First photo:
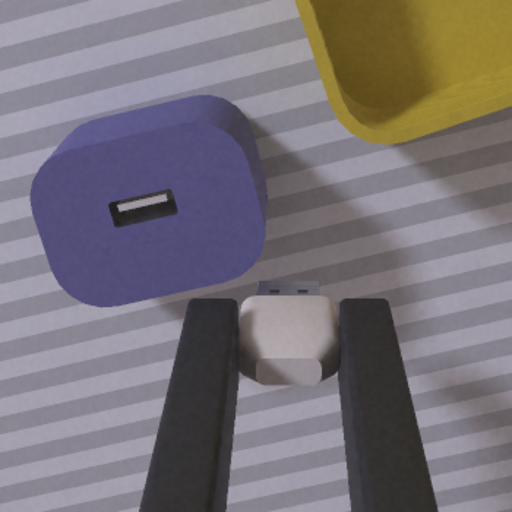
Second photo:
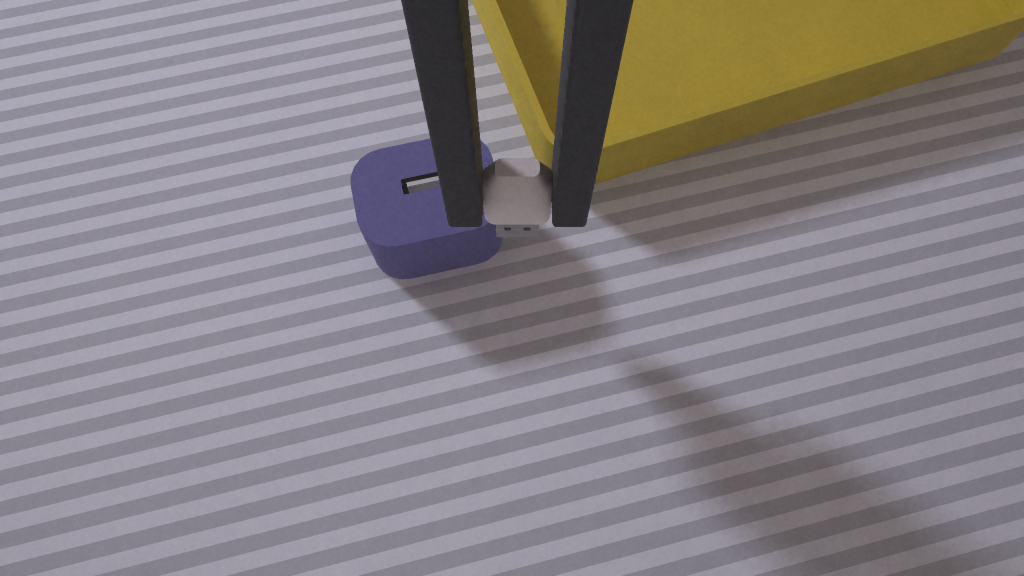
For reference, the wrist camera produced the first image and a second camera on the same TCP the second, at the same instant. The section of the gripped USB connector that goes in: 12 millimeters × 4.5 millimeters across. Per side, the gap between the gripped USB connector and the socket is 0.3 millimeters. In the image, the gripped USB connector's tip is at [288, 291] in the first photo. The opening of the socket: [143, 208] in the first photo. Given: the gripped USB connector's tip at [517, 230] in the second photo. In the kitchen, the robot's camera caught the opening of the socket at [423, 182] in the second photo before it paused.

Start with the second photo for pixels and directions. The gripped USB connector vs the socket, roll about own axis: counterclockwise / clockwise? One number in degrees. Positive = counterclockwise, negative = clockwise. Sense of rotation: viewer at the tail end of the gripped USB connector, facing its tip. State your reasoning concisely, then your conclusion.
Across its tip, its midline runs from [496, 230] to [538, 230]
Matched to the socket, that would run from [496, 234] to [537, 225]
So it's rolled about 13° clockwise
Answer: -13
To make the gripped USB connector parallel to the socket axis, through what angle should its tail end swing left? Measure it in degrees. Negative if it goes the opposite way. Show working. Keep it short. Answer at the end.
Tip at [517, 230]
30 mm back along its center line: [517, 179]
If it were straight, that would be at [517, 179]
The difference has a component of 0.0 px left
At about 4.06 px/mm, that's 0.0 / 4.06 = 0.0 mm
Its tail end leans asin(0.0 / 30) = 0° that way
Answer: 0
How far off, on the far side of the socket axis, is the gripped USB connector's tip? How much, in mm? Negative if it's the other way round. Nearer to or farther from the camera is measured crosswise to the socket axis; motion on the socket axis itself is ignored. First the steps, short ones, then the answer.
The second photo: tip at [517, 230], socket at [423, 182]
The first photo: tip at [288, 291], socket at [143, 208]
Let g be the gap along the axis, d the offset away from the second photo's camera, and s the offset to the right in the second photo
s ≈ 25.1 mm
In the second photo it looks -19.1 mm out along the axis: 0.48 g + 0.87 d - 0.1 s = -19.1
In the first photo it looks 3.3 mm out along the axis: 0.31 g - 0.79 d - 0.53 s = 3.3
Solving: g = 2.1 mm, d = -20.2 mm
Answer: -20.2
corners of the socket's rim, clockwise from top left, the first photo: [107, 203], [171, 188], [178, 213], [115, 228]
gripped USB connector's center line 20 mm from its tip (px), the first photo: [288, 332]
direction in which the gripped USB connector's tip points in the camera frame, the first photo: [0.00, -0.35, 0.94]
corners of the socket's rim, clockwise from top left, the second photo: [400, 179], [442, 170], [445, 185], [403, 194]
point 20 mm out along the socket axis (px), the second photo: [414, 147]
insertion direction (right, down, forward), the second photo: [0.00, 0.34, 0.94]
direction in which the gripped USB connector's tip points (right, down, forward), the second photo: [0.00, 0.34, 0.94]
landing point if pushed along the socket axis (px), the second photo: [517, 233]
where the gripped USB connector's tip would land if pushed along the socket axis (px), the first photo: [288, 287]
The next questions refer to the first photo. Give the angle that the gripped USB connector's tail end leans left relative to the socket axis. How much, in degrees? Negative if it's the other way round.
0
